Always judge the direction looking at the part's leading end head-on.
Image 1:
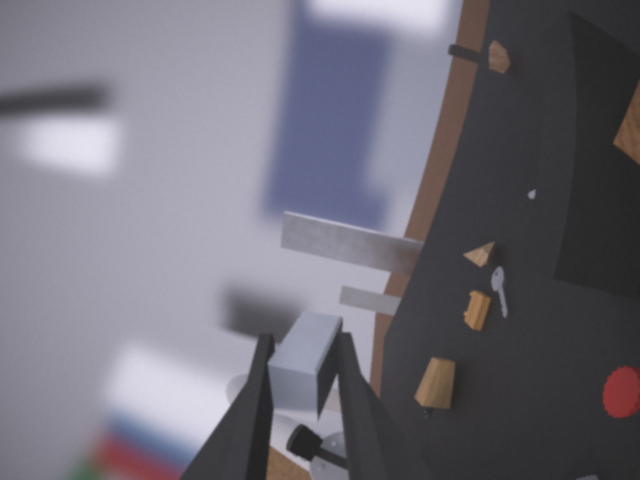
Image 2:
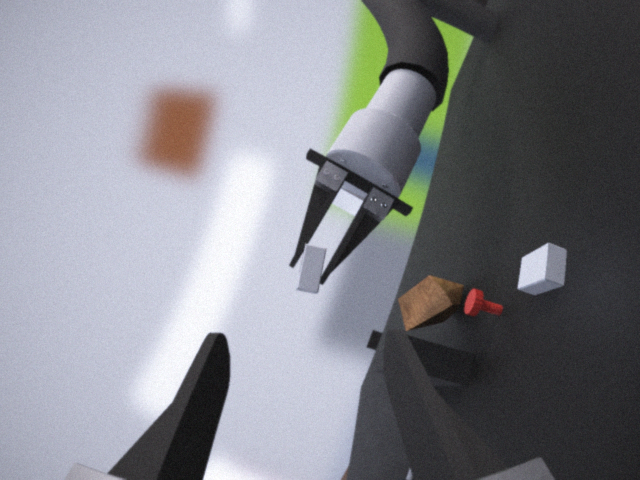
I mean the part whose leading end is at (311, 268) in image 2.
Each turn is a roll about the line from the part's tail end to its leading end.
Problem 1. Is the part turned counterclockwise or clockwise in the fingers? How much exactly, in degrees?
counterclockwise, 19°
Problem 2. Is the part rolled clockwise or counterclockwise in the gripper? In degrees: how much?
counterclockwise, 19°
